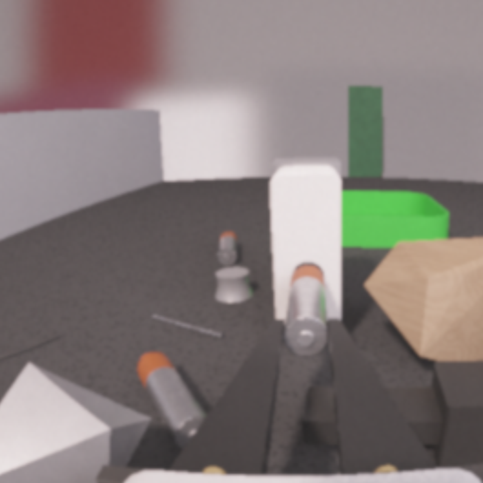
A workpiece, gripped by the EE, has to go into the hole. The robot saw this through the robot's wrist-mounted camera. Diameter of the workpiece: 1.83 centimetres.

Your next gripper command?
It's lined up and straight, so slide it straight in.

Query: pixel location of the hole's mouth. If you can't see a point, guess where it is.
(308, 277)

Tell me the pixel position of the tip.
(307, 281)

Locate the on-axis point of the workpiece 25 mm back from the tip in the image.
(307, 299)

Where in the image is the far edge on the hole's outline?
(307, 293)

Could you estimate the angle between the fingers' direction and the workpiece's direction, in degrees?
2

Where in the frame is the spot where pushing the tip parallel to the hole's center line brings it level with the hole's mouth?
(307, 277)
